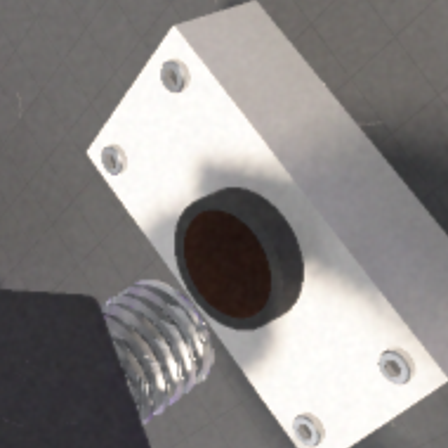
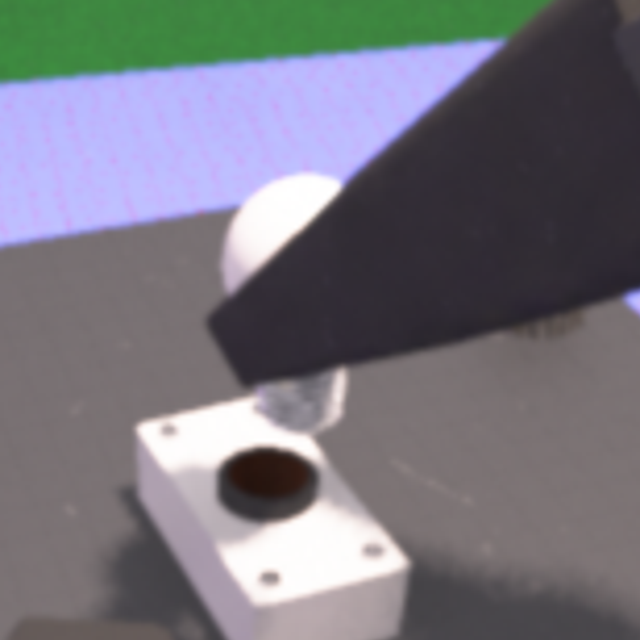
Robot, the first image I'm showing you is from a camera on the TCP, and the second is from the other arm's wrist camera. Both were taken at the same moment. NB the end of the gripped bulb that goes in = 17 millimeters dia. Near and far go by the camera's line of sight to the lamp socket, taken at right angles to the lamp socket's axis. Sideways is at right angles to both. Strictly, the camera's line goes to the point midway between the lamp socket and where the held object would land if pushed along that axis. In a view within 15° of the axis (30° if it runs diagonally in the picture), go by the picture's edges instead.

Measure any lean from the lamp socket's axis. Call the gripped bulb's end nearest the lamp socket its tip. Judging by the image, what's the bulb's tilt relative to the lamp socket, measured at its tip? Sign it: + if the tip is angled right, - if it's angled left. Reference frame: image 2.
3°
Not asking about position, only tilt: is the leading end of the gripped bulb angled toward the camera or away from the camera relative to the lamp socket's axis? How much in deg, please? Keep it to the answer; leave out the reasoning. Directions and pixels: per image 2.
away, 7°
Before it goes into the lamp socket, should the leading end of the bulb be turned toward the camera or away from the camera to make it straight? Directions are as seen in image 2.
toward
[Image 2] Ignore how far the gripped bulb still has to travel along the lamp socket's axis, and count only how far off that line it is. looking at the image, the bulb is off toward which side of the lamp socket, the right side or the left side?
the right side
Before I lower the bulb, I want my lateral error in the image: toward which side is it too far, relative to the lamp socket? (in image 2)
The right.
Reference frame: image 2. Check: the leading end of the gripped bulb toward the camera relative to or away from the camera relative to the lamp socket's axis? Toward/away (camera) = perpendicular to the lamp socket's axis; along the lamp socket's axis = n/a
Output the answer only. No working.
toward
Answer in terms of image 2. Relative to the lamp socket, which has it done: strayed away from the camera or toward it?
toward
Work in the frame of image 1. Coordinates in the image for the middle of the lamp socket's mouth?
[225, 264]
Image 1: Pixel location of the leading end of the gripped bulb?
[171, 329]
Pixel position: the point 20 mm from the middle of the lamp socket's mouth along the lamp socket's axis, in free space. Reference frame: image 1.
[134, 310]
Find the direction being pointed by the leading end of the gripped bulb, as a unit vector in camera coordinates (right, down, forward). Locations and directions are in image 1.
[0.75, -0.43, 0.50]
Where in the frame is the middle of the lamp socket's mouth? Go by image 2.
[268, 473]
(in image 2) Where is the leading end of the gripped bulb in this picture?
[299, 410]
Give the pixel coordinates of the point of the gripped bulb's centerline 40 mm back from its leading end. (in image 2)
[302, 240]
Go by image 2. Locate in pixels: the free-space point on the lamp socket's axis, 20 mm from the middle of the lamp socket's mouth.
[274, 394]
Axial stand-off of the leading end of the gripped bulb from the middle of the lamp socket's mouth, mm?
18.8 mm
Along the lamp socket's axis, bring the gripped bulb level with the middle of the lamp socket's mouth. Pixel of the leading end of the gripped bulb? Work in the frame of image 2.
[292, 485]
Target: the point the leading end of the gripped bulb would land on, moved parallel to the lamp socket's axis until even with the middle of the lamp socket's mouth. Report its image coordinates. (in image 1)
[257, 283]
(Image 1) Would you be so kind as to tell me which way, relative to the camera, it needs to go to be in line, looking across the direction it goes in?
Away from the camera
